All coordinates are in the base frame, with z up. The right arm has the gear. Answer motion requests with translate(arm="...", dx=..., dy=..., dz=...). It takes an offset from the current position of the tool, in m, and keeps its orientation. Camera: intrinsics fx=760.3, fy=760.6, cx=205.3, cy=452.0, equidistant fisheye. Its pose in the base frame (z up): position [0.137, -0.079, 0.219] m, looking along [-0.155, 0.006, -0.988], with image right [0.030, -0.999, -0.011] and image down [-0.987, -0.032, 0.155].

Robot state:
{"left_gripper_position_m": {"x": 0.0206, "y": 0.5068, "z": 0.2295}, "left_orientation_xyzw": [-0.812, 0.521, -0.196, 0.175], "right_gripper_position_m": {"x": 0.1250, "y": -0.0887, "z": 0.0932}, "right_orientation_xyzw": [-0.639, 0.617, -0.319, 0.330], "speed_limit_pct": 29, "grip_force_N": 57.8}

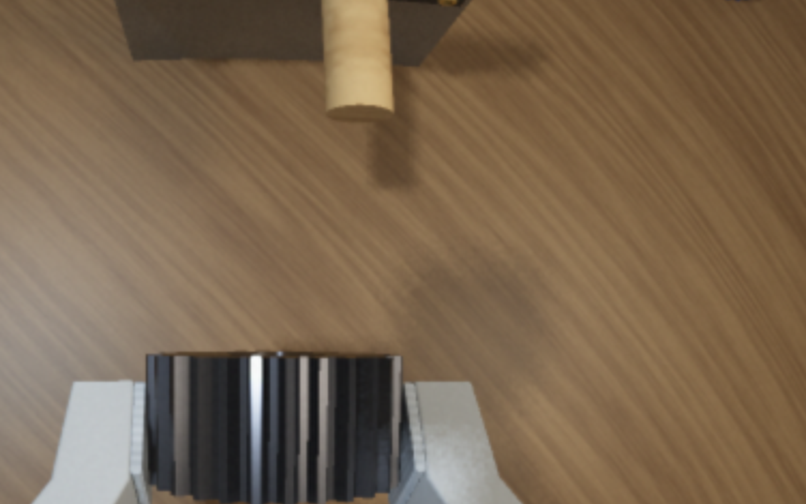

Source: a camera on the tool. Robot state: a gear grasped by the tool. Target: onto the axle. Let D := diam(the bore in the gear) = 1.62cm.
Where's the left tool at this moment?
{"x": 0.0206, "y": 0.5068, "z": 0.2295}
